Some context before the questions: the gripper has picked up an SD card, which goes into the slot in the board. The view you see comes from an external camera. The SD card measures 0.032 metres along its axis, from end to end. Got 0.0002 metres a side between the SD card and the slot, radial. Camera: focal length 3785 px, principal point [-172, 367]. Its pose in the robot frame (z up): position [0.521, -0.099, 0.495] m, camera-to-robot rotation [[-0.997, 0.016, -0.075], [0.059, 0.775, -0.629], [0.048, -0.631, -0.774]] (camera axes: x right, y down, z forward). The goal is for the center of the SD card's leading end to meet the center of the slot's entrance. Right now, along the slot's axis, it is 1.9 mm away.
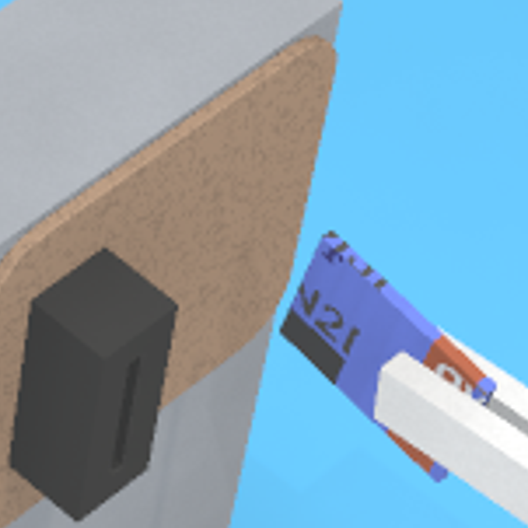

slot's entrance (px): [126, 416]
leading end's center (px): [304, 281]
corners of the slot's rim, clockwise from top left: [130, 365], [142, 355], [123, 465], [111, 474]
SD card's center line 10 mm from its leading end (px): [354, 328]
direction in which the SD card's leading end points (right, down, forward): [-0.66, -0.68, 0.32]
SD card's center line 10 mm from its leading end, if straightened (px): [357, 322]
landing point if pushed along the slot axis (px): [294, 273]

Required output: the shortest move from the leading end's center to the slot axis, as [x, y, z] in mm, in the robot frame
[25.7, 21.7, -4.4]

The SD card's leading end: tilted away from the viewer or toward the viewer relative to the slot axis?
toward

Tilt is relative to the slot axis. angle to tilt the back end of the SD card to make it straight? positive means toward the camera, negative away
+6.5°

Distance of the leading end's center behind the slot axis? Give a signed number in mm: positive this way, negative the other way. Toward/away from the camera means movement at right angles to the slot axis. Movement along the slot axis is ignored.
15.8

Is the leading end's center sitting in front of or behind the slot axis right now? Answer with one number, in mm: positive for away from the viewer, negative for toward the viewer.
15.8

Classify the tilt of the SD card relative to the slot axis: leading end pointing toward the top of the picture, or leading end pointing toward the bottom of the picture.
up

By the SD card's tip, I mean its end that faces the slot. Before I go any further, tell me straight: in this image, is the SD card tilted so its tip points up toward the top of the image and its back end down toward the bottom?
Yes

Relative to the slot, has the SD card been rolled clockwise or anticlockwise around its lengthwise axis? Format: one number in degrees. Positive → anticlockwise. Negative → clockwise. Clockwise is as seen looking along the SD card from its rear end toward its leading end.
0.0

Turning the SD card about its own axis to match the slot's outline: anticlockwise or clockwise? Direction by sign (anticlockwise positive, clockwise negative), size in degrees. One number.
0.0

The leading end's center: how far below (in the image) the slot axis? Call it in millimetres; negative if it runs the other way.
-30.1

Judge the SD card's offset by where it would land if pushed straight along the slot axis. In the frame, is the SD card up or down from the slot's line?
It's up from the line in the frame.

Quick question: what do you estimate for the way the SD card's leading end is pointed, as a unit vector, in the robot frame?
[0.63, -0.76, 0.15]

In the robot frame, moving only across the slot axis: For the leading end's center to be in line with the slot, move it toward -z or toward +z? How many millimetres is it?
4.4 mm -z

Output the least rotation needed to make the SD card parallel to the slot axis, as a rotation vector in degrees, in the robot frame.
[6, 5, 1]
